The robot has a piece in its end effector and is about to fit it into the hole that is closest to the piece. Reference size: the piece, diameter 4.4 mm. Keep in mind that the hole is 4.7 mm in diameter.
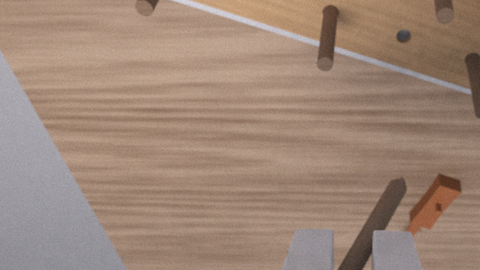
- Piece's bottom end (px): (402, 179)
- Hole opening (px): (403, 36)
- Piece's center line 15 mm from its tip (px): (376, 224)
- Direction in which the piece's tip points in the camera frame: [0.44, -0.68, 0.59]
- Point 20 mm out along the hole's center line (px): (405, 75)
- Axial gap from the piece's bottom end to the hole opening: 64.4 mm
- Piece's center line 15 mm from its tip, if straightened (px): (404, 229)
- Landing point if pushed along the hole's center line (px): (396, 28)
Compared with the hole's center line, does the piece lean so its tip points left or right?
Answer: Right
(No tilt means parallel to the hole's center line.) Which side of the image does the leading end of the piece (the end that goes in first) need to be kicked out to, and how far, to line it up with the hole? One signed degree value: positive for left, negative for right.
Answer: 23°
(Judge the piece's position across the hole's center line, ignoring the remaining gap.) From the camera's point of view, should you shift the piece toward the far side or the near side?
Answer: The far side
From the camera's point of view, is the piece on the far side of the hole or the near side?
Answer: The near side
